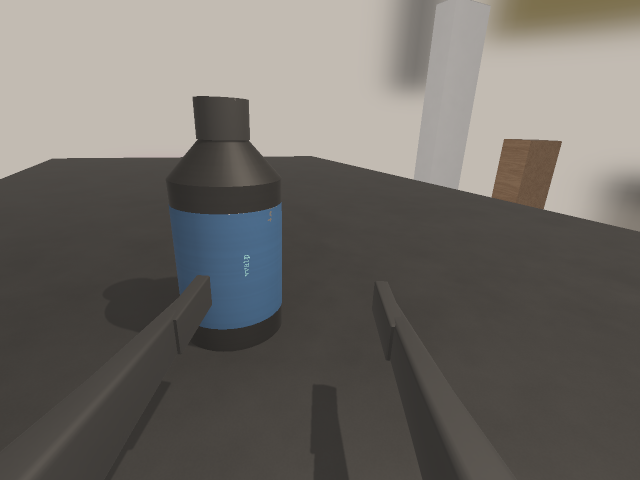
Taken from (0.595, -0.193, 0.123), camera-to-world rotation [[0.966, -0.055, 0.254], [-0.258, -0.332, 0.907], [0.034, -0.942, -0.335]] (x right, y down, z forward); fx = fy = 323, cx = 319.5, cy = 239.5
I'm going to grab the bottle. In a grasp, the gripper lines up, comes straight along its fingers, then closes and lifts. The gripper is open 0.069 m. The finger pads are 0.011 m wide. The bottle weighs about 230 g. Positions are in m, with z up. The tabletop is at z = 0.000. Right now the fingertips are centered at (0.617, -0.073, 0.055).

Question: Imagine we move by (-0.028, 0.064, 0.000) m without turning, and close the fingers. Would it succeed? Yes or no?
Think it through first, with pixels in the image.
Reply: Open fingertips: (166, 242) and (284, 246)
Their height above the table: 0.056 m
Way in: clear.
The fingers overlap it by 0.025 m from their tips.
Width at the pads: 0.059 m
Once gripped, the pads press on it about 15° from head-on.
Weight: about 230 g
Center of mass: (230, 241)
The pads can hold that.
Answer: Yes
